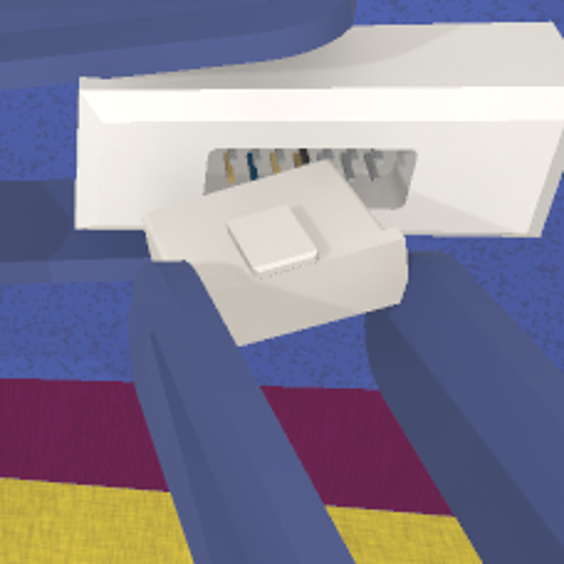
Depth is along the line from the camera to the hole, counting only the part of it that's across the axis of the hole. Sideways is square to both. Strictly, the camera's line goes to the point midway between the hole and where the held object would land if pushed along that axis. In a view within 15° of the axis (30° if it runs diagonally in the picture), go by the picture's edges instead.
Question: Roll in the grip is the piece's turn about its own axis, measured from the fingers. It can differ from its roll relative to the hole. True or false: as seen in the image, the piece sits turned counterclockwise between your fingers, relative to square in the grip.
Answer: True
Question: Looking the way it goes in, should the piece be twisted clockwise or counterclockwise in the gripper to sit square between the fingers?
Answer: It should be twisted clockwise in the gripper.
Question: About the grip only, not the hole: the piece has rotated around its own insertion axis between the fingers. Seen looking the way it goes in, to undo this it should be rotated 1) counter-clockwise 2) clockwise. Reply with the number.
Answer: 2
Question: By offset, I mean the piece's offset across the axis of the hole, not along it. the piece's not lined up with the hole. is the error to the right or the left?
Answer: to the left
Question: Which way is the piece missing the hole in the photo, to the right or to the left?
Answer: It's missing it to the left.
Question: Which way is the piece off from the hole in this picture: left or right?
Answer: left
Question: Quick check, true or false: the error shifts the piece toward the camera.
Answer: False
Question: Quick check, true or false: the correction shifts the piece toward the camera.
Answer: True
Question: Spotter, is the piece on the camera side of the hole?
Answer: No
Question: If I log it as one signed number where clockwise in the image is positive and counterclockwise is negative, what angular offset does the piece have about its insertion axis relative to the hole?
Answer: -13.3°
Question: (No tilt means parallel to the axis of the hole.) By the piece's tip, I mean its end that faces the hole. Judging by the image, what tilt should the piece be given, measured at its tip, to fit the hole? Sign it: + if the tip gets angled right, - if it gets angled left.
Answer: 12.7°
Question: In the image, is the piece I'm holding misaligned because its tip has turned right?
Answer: No
